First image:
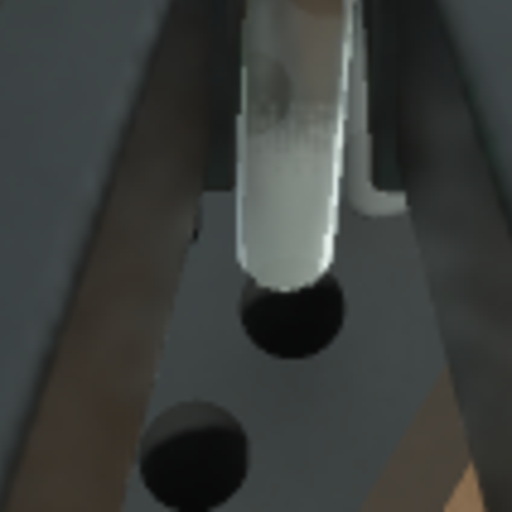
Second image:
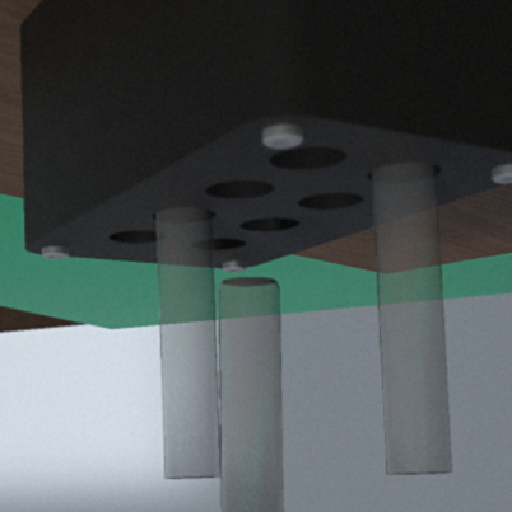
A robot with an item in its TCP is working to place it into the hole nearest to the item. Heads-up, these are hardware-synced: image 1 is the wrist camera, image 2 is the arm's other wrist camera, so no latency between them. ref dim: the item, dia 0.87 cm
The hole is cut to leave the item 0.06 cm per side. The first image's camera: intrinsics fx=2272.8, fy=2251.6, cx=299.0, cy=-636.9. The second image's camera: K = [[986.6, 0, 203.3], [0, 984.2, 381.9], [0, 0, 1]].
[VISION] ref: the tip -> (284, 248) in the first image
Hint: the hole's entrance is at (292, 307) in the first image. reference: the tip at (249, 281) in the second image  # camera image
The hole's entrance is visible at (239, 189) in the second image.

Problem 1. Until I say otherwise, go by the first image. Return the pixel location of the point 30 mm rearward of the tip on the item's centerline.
(294, 67)

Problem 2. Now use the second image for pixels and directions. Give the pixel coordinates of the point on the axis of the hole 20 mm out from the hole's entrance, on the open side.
(245, 329)

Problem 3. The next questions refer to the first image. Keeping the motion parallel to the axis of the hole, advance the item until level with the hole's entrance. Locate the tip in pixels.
(283, 319)

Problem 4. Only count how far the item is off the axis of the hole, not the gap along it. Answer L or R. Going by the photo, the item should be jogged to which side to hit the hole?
R

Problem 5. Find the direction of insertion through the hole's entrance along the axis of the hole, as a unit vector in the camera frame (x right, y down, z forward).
[-0.01, 0.75, 0.66]

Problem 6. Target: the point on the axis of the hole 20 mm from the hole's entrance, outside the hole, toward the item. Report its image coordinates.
(293, 200)

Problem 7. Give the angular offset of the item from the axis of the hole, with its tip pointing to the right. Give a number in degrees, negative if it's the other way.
-1.4

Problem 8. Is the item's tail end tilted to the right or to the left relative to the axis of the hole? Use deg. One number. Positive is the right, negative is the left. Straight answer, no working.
+1.4

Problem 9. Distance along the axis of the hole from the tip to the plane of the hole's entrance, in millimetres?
13.4 mm

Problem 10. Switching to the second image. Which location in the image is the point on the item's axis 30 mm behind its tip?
(252, 496)

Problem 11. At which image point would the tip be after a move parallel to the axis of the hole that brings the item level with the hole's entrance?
(245, 187)

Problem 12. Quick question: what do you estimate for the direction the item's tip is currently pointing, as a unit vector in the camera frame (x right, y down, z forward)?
[-0.01, -1.00, 0.07]

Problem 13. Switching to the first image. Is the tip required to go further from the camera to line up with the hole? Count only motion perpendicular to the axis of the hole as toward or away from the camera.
Yes

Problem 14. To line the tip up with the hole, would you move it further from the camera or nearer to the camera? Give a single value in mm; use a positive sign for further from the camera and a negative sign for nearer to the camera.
+1.1
